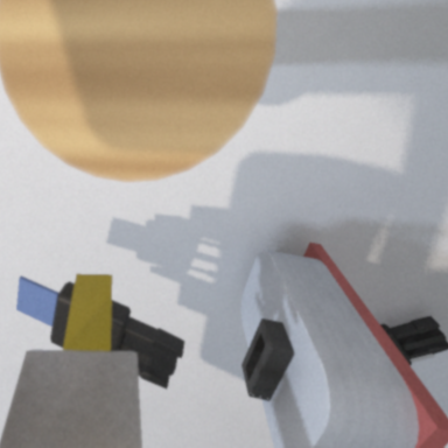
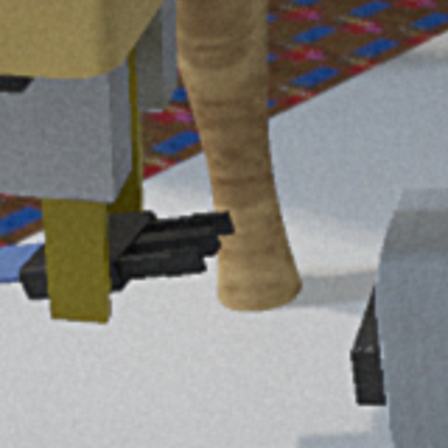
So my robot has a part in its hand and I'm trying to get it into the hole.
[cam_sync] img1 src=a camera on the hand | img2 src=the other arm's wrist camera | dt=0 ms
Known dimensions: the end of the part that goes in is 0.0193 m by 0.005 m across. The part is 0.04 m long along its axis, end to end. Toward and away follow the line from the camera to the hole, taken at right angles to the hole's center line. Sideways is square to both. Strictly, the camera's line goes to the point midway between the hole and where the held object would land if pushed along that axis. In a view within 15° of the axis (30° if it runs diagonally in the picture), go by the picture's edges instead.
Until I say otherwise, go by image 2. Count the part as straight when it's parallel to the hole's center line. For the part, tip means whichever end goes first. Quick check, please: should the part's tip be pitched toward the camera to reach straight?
No

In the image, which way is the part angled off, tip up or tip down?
Tip up

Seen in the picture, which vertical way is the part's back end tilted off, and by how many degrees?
Down, 5°

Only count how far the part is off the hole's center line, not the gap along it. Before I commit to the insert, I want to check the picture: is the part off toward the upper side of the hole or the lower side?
It's off toward the upper side in the picture.

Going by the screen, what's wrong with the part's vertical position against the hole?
It's high
